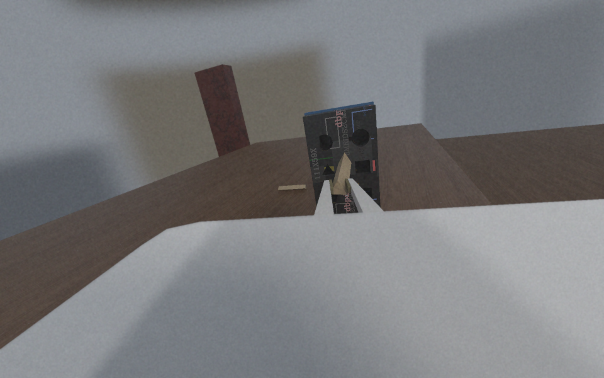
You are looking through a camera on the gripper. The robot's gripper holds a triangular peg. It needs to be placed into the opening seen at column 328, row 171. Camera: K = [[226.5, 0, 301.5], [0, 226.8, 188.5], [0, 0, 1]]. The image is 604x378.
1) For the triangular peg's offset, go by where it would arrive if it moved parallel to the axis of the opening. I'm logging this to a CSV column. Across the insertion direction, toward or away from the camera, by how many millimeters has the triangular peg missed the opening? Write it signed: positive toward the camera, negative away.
13.7

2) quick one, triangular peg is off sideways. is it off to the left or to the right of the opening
to the right

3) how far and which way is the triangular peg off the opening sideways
14.7 mm right

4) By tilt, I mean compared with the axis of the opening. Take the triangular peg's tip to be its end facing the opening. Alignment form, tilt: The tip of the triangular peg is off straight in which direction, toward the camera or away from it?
The tip is off straight by 3° toward the camera.

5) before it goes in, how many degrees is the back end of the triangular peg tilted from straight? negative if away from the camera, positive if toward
-3°

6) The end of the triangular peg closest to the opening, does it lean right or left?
It leans right.

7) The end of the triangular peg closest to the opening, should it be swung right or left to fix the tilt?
It should be swung left.

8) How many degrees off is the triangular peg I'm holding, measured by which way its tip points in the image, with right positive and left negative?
5°
